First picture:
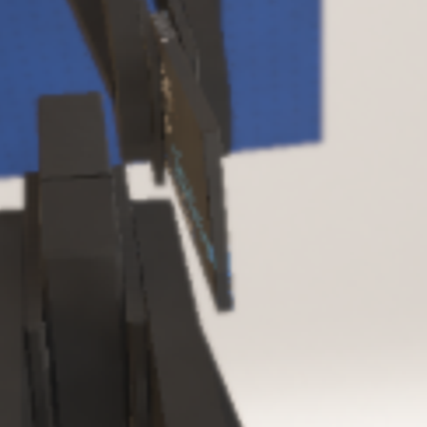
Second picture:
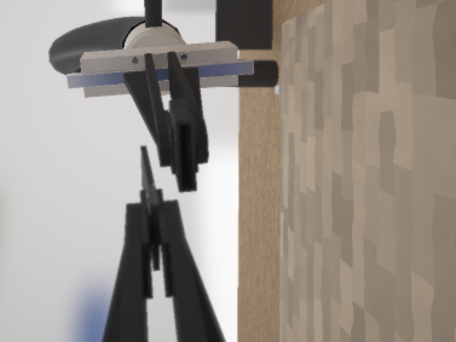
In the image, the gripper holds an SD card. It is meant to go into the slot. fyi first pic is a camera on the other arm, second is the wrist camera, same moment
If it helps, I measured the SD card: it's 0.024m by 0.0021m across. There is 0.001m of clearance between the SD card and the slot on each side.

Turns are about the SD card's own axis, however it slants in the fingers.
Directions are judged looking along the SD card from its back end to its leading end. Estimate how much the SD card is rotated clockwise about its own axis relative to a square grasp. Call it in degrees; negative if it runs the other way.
2.6
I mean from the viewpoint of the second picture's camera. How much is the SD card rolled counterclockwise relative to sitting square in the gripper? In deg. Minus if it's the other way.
-2.6
